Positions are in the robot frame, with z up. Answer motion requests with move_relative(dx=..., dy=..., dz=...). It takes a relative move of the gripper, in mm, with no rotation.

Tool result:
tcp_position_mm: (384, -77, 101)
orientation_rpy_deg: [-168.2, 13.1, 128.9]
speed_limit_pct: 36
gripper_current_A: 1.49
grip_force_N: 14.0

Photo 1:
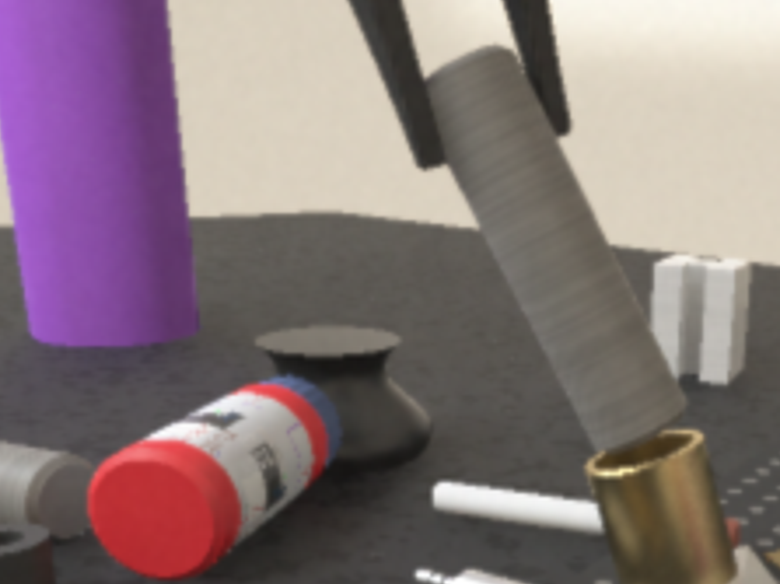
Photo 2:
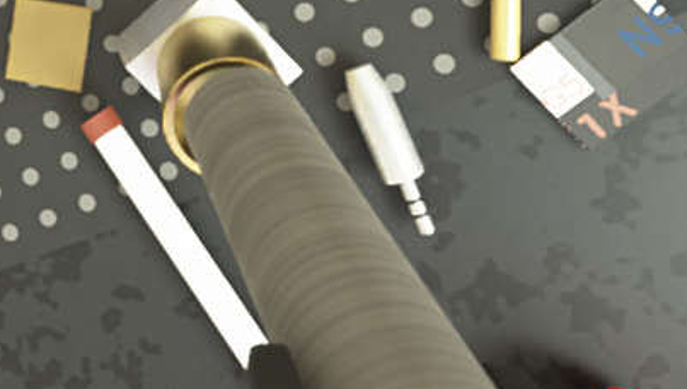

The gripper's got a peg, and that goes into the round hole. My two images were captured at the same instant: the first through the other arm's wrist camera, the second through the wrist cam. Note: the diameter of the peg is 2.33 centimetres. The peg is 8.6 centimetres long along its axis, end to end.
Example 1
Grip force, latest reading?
14.0 N

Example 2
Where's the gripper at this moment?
(384, -77, 101)
